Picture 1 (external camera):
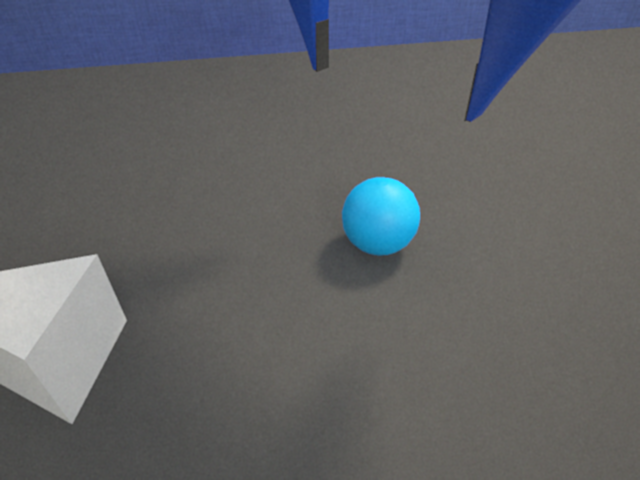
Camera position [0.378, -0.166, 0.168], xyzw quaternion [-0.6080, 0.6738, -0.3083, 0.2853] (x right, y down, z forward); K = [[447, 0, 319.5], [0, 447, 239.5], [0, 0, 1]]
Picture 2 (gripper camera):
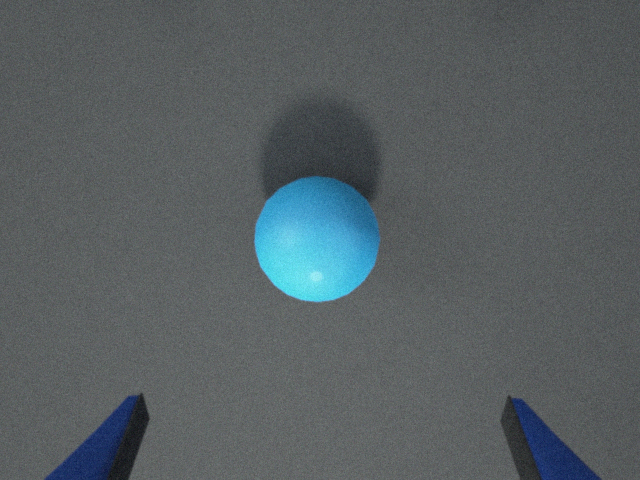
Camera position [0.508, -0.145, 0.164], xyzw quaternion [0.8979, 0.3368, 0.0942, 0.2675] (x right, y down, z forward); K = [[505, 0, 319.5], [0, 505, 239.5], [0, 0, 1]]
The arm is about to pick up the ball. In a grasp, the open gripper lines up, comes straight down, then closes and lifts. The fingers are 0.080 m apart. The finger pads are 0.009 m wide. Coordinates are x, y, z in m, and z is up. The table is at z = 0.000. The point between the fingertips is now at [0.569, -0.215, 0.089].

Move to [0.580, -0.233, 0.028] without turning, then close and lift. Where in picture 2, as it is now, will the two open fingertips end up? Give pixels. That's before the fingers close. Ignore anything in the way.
[200, 301] and [430, 302]

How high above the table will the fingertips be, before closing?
0.028 m

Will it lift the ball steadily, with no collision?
No

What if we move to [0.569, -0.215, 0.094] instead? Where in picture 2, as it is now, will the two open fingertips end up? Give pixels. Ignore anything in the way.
[139, 423] and [510, 426]

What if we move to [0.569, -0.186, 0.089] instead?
[221, 333] and [623, 335]
